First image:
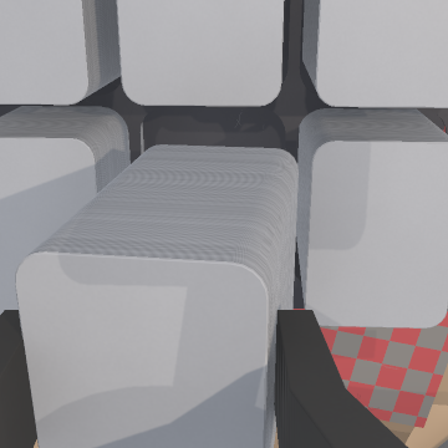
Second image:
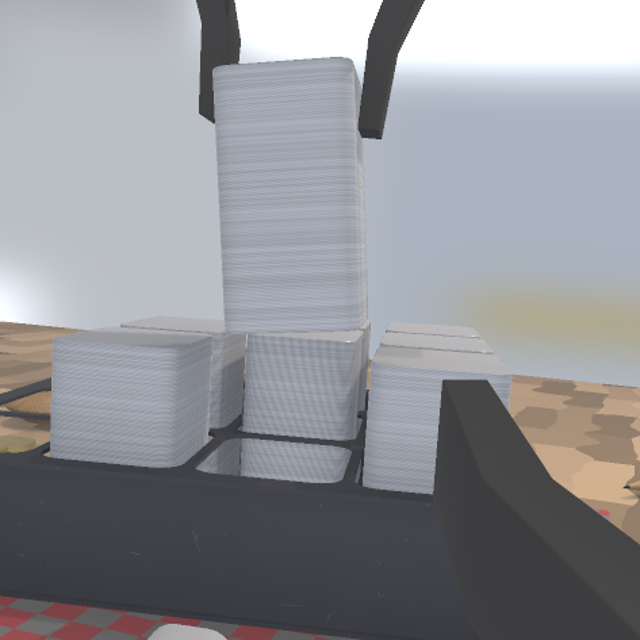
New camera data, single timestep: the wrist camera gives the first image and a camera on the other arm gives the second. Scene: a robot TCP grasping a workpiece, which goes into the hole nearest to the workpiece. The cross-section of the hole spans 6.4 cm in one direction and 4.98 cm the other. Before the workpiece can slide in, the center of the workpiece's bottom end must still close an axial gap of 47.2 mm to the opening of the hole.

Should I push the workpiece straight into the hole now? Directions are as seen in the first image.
Not yet. Tilt the workpiece's rear end 5 degrees right, pivoting on its leading end. Move the workpiece 5.1 mm left. Then slide it straight in.
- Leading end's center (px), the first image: [219, 246]
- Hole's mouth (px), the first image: [212, 200]
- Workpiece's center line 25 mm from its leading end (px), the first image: [203, 280]
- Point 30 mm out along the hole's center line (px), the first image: [205, 227]
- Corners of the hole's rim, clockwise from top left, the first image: [138, 106], [286, 108], [280, 285], [147, 282]
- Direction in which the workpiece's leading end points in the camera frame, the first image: [0.15, -0.42, 0.90]
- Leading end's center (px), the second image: [301, 325]
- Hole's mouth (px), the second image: [278, 456]
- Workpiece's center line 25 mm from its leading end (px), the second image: [298, 253]
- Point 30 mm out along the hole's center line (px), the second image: [283, 373]
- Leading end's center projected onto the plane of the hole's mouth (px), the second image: [293, 457]
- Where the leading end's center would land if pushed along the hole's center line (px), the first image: [227, 200]
